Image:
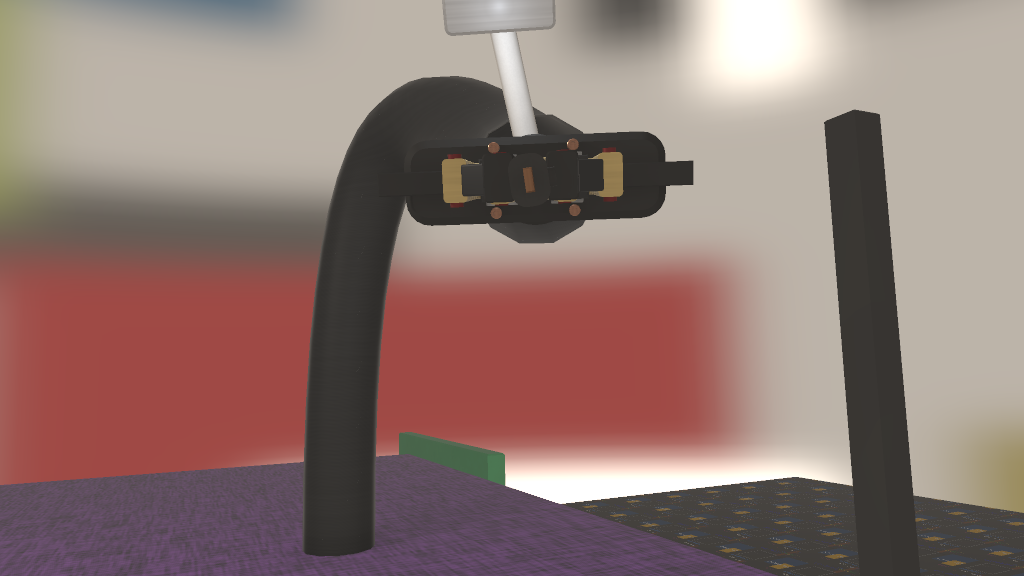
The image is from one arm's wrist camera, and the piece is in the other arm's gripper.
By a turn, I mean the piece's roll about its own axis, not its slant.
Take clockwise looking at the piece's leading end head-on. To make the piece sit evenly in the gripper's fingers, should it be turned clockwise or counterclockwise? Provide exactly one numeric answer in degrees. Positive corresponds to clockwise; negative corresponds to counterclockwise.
6.5
